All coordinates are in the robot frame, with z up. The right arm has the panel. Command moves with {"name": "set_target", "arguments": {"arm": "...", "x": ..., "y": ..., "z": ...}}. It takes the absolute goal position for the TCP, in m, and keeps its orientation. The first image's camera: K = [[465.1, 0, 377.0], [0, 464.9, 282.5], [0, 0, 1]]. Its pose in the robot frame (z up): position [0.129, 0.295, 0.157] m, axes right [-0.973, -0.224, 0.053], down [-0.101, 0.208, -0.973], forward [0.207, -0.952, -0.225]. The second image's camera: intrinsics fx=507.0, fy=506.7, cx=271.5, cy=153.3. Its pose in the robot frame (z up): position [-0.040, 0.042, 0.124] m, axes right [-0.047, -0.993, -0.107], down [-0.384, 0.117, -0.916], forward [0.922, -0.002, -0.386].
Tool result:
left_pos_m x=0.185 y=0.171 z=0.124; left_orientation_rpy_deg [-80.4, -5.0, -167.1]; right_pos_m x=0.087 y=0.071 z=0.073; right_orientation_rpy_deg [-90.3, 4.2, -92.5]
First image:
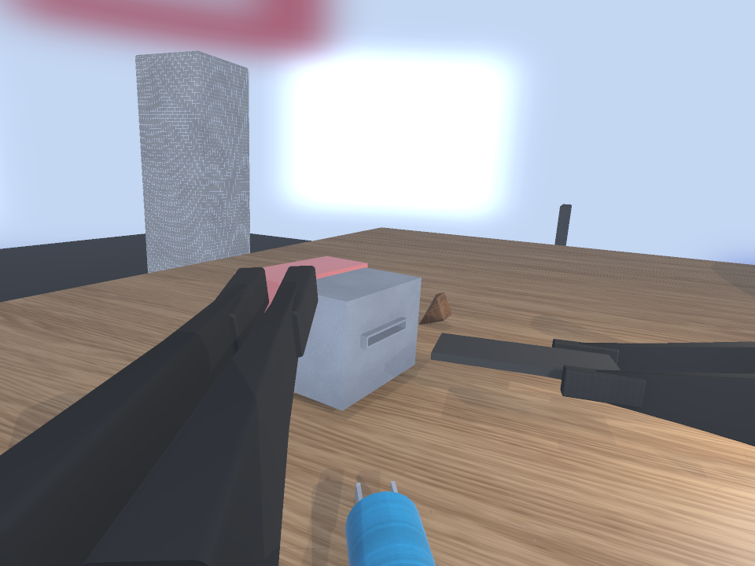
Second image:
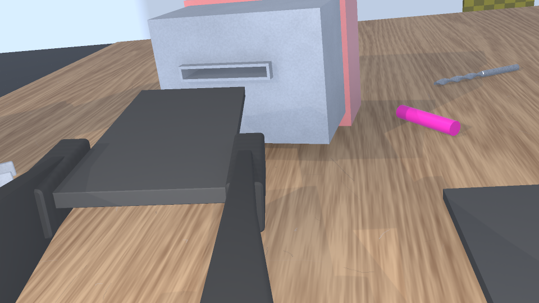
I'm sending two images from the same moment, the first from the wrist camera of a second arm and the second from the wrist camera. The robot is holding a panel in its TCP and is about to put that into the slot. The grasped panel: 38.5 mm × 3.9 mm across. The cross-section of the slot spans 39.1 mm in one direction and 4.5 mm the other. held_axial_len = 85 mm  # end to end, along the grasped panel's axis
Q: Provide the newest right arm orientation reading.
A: [-90.3, 4.2, -92.5]
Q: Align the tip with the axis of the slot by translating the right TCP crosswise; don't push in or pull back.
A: {"name": "set_target", "arguments": {"arm": "right", "x": 0.087, "y": 0.071, "z": 0.073}}
